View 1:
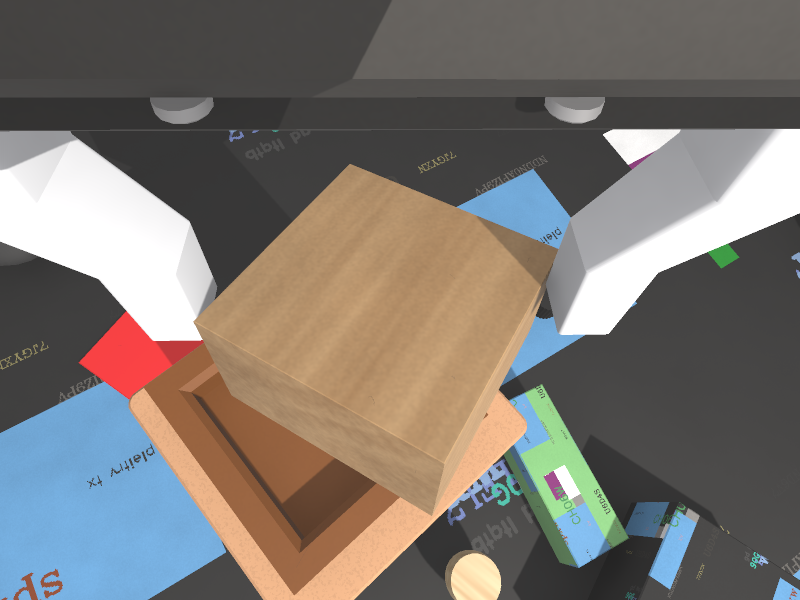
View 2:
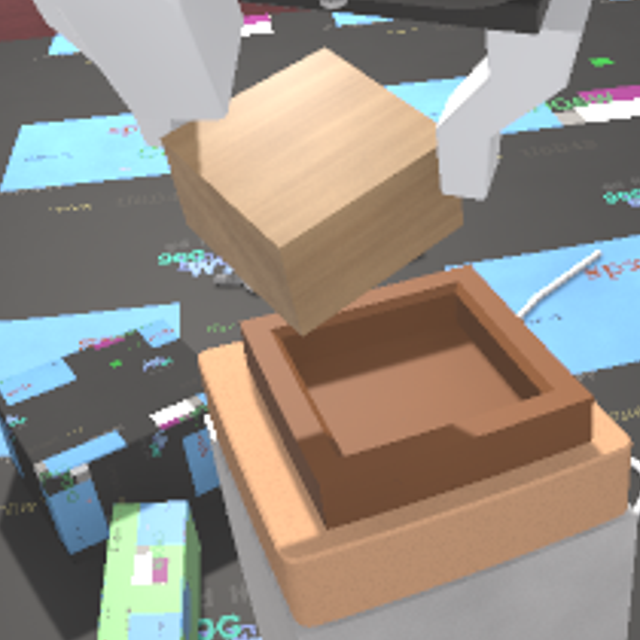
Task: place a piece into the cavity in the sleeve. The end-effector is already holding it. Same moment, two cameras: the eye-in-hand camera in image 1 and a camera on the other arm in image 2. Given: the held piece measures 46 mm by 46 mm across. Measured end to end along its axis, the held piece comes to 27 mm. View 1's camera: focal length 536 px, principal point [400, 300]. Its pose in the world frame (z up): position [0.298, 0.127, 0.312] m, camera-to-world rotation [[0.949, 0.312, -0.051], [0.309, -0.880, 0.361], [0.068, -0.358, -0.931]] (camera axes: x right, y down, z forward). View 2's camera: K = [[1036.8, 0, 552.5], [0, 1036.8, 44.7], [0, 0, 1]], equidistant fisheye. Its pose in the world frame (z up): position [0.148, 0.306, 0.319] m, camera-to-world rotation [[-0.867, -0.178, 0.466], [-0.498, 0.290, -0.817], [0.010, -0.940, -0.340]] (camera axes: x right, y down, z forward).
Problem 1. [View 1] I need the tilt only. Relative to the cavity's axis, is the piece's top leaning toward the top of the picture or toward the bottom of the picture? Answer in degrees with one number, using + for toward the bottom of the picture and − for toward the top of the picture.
-15
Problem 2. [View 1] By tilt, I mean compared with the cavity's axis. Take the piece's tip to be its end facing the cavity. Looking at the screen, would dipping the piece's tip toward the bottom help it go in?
No
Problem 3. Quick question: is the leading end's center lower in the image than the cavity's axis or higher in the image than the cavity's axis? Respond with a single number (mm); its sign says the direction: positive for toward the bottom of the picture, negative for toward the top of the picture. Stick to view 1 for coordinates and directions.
-2
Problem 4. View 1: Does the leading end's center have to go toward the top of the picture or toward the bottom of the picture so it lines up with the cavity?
Down
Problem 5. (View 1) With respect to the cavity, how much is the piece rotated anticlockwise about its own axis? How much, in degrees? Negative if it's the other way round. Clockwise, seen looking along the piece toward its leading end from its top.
18
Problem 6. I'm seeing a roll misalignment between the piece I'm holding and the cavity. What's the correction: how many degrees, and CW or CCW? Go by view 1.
18° CW
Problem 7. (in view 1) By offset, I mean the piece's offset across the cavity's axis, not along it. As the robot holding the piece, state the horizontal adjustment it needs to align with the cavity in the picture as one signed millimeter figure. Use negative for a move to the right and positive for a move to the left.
+17 mm
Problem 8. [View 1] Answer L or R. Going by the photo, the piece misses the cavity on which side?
R
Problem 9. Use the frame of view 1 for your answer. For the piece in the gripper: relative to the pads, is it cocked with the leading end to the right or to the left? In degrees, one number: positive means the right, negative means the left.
0
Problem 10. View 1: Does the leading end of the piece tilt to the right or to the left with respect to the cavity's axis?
Right
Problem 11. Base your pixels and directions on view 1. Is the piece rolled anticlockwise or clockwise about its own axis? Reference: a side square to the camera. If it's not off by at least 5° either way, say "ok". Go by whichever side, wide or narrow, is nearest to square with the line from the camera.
Clockwise
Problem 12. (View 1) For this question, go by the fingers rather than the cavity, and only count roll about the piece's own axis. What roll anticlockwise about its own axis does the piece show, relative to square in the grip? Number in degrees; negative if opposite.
-32
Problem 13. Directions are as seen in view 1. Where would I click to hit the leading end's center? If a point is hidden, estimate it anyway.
[387, 361]
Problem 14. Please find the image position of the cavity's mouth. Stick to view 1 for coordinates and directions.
[318, 401]
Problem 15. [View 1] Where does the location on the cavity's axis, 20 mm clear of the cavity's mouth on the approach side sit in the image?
[311, 385]
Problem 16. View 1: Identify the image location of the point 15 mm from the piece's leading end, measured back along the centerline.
[387, 321]
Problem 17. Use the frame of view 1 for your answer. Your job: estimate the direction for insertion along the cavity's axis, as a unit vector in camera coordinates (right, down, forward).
[-0.07, 0.36, 0.93]
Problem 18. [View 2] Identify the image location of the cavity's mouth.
[404, 360]
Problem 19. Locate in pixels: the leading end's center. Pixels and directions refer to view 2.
[321, 225]
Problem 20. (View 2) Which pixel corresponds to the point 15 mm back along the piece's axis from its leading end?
[311, 177]
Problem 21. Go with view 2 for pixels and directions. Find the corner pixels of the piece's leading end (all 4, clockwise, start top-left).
[187, 224], [338, 133], [463, 224], [302, 337]
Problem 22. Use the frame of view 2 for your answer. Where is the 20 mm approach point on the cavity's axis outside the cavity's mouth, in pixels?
[399, 292]
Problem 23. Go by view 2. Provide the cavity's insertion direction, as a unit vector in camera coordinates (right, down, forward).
[-0.01, 0.94, 0.34]
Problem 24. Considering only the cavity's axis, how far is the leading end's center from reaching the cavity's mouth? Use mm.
36 mm
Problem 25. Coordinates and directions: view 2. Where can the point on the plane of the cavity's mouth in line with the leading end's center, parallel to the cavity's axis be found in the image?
[336, 353]
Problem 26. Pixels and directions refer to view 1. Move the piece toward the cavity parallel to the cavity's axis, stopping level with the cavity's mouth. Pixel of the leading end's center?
[381, 394]
